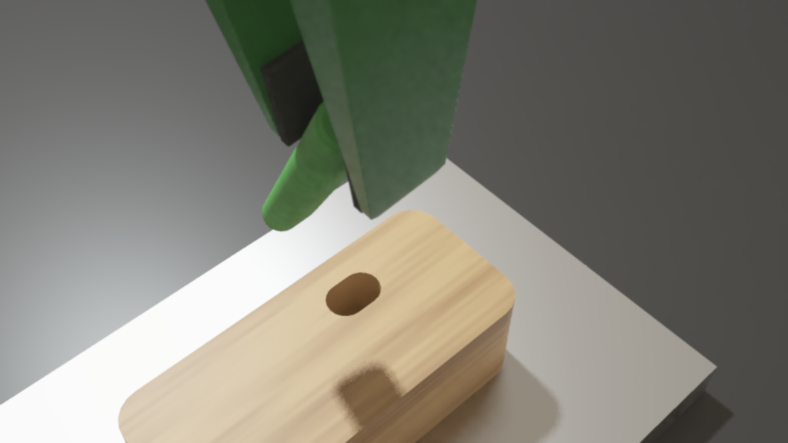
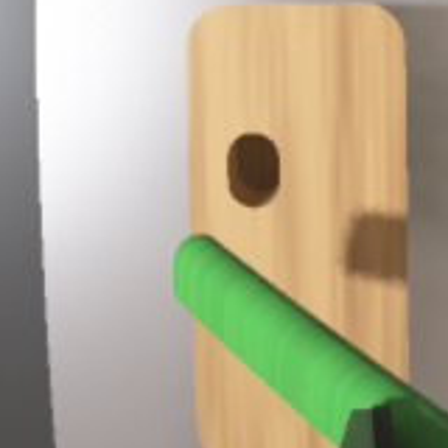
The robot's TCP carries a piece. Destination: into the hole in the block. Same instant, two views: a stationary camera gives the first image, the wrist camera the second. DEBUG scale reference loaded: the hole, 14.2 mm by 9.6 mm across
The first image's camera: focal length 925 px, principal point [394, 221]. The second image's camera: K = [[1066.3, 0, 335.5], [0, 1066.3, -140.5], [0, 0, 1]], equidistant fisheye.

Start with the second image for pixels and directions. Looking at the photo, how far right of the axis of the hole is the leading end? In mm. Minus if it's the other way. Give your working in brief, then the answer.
Leading end at [195, 268], hole at [253, 170]
Gap along the axis ≈ 33.8 mm
Pushed straight in, it lands at [219, 225]
Its miss has a component of 34.1 px left
Scale that way ≈ 5.44 px/mm
Offset = 34.1 / 5.44 = 6.3 mm
Final answer: -6.3
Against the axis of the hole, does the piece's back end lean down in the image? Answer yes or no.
yes
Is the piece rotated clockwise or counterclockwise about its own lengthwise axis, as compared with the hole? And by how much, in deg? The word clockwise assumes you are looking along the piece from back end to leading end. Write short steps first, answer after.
Across its leading end, its midline runs from [176, 271] to [213, 266]
Matched to the hole, that would run from [176, 271] to [213, 265]
So it's rolled about 1° clockwise
Final answer: clockwise, 1 deg
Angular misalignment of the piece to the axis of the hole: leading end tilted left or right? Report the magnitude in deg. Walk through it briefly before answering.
Leading end at [195, 268]
50 mm back along its center line: [377, 421]
If it were straight, that would be at [133, 375]
The difference has a component of 238.4 px right
At about 9.0 px/mm, that's 238.4 / 9.0 = 26.5 mm
Its back end leans asin(26.5 / 50) = 32° that way, so its leading end points left
Final answer: left, 32 deg
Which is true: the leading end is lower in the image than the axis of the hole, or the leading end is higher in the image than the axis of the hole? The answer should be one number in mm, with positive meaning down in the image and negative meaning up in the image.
10.5
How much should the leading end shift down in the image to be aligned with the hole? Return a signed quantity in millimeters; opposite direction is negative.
-10.5
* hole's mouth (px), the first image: [353, 293]
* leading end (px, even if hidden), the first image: [289, 207]
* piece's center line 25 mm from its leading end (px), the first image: [306, 184]
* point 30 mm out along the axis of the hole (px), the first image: [349, 211]
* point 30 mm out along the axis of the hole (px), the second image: [237, 199]
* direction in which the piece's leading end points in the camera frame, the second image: [-0.53, -0.04, 0.85]
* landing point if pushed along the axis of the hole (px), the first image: [301, 301]
